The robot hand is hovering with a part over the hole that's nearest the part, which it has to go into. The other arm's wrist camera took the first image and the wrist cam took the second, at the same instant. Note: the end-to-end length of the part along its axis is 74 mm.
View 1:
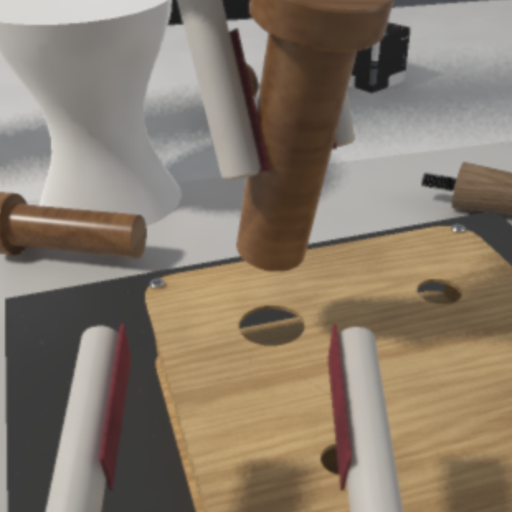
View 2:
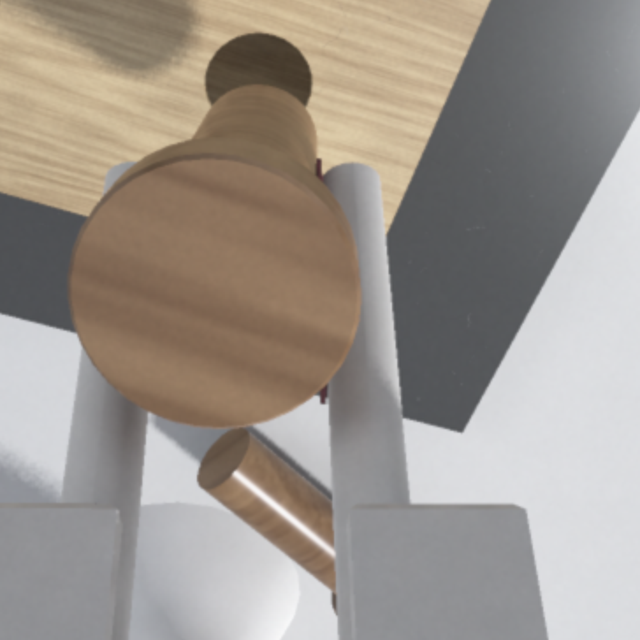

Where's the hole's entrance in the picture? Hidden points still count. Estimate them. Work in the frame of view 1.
[271, 324]
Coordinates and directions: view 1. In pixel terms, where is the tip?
[270, 248]
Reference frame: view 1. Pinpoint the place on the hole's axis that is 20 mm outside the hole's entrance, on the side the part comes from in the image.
[271, 272]
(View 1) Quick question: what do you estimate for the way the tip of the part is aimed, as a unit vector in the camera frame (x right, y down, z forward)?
[-0.13, 0.65, 0.75]
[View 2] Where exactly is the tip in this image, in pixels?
[258, 143]
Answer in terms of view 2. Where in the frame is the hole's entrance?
[258, 84]
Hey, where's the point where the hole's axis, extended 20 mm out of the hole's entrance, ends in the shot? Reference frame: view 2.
[257, 124]
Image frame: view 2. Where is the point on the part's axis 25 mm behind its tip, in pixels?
[247, 179]
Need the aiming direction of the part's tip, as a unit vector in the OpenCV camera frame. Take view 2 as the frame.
[0.05, -0.29, 0.96]
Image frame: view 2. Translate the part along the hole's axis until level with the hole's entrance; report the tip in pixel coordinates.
[259, 83]
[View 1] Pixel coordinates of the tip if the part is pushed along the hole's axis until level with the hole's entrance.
[271, 325]
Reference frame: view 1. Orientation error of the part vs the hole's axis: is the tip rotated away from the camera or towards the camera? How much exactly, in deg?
8° away
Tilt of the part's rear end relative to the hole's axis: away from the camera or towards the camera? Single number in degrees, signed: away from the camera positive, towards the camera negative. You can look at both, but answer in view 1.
-8
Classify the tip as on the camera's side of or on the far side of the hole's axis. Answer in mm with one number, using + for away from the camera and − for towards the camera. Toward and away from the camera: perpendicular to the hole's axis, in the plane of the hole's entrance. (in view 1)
-0.3
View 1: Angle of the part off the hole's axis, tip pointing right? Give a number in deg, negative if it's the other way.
-10
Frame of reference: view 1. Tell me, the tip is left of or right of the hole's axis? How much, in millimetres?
0.1 mm right
